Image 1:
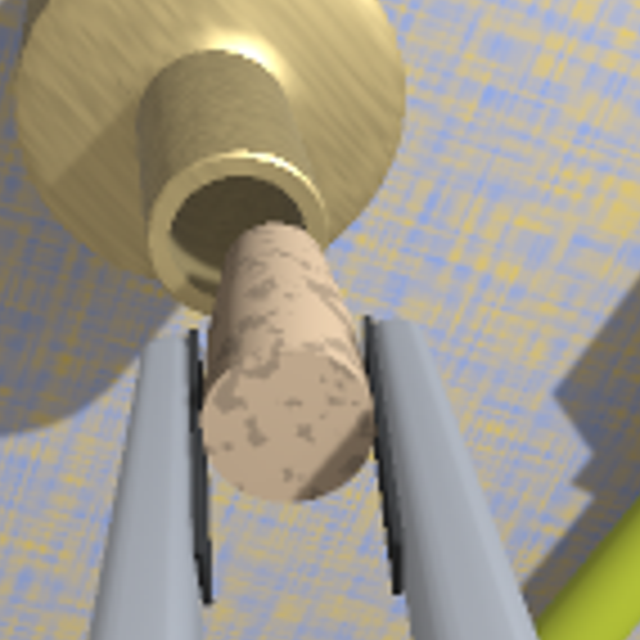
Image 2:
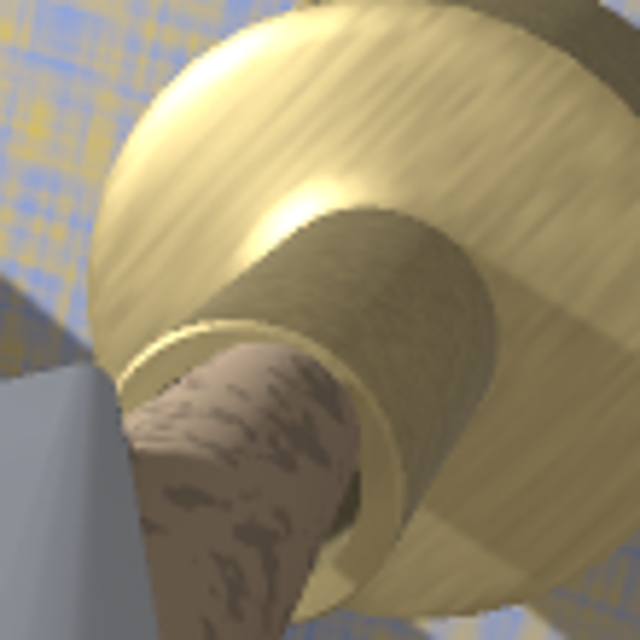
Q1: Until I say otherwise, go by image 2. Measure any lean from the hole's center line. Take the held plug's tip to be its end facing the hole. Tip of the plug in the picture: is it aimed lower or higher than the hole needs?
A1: higher

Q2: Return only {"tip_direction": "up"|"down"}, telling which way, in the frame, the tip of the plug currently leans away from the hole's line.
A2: {"tip_direction": "up"}

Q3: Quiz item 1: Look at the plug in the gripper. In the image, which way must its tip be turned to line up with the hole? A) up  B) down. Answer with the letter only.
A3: B

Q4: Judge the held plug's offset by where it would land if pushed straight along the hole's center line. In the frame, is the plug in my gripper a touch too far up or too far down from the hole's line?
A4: up

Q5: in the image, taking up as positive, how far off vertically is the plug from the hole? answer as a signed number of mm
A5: +4.0 mm

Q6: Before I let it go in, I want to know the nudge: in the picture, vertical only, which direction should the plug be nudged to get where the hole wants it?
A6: Down

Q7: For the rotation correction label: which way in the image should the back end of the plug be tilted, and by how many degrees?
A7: Right, 2°

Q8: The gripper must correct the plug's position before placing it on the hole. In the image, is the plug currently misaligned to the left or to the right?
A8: To the right
